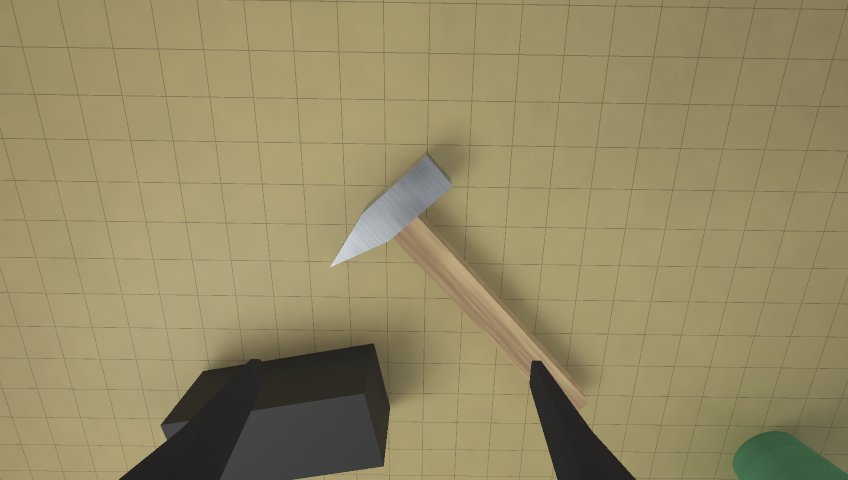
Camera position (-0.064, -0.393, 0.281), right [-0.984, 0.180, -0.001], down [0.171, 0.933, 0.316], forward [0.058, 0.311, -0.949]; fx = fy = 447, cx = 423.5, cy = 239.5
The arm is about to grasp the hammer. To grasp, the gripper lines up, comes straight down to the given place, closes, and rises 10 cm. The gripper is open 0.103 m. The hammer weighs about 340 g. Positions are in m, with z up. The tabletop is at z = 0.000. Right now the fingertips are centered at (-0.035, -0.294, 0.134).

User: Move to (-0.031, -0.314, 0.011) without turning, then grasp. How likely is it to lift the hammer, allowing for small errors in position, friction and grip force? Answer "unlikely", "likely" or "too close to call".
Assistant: too close to call
